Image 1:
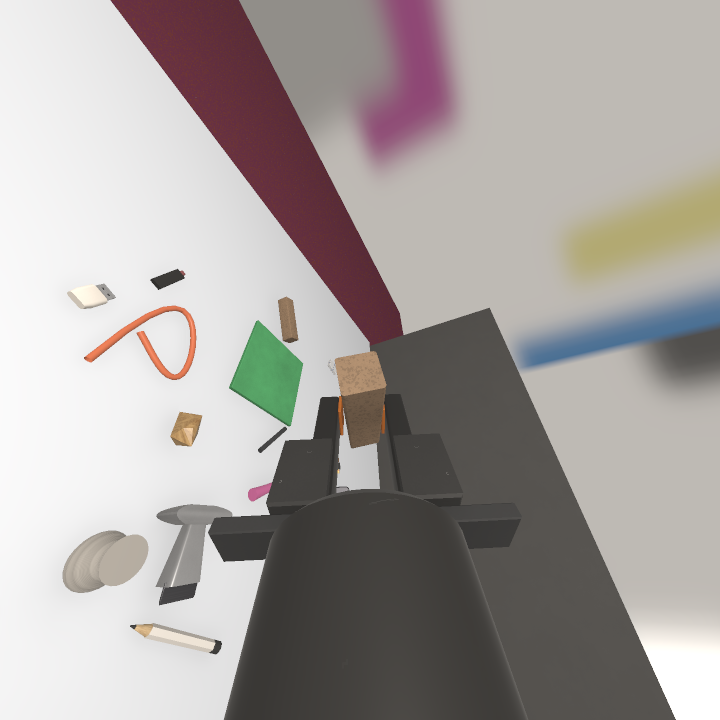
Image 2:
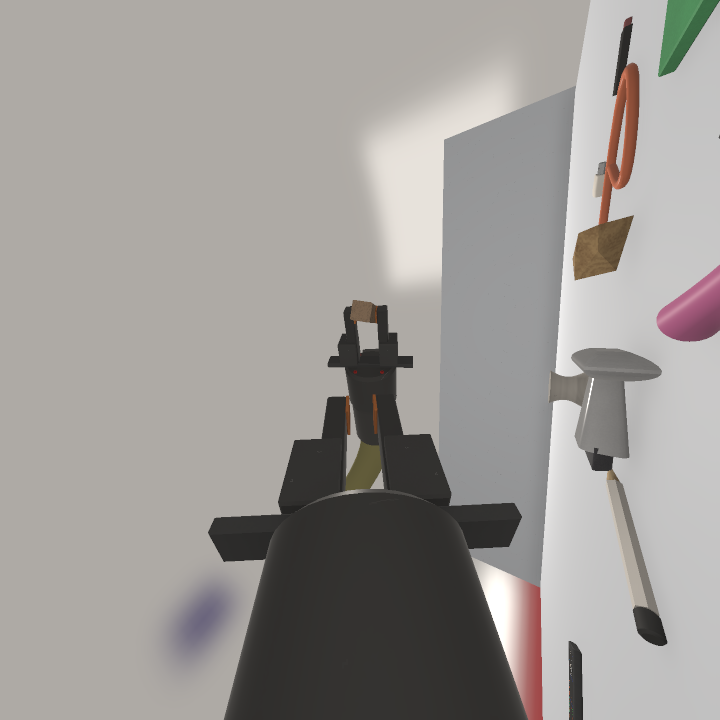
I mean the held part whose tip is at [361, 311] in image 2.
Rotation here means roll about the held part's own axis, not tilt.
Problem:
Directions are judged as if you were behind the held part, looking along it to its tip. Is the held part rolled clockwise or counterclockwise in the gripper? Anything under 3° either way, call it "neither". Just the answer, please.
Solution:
counterclockwise
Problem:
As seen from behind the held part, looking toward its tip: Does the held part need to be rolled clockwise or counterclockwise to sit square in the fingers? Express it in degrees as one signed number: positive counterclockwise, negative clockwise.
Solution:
-10
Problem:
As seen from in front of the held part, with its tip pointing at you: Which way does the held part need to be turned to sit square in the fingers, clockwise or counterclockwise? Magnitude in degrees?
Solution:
10° counterclockwise
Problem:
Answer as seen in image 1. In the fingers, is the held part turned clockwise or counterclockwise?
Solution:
counterclockwise
